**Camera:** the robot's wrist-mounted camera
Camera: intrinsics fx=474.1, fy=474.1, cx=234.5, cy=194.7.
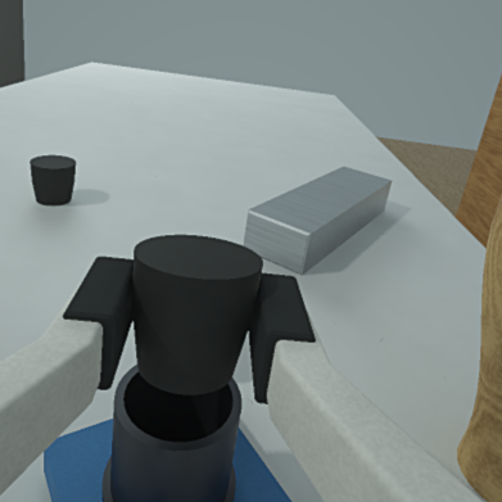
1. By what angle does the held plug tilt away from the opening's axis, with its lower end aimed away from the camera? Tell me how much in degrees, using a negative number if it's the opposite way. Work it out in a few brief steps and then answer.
If it were straight, the held plug would be seen about 49° from end-on
It's seen about 58° from end-on
Its upper end leans 58 - 49 = 9° away from the camera, so its lower end points toward the camera
Answer: -9

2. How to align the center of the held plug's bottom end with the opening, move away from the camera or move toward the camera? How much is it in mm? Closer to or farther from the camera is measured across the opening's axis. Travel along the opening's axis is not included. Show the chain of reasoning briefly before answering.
Lower end at (186, 364), opening at (179, 396)
Gap along the axis ≈ 13.0 mm
Pushed straight in, it lands at (181, 408)
Its miss has a component of 12.2 px toward the camera
Scale that way ≈ 3.19 px/mm
Offset = 12.2 / 3.19 = 3.8 mm
Answer: 3.8 mm away
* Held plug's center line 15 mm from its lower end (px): (193, 304)
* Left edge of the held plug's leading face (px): (137, 360)
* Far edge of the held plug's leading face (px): (188, 340)
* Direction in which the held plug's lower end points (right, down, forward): [-0.13, 0.97, 0.20]
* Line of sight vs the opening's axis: 46 degrees
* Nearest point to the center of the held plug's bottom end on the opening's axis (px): (184, 353)
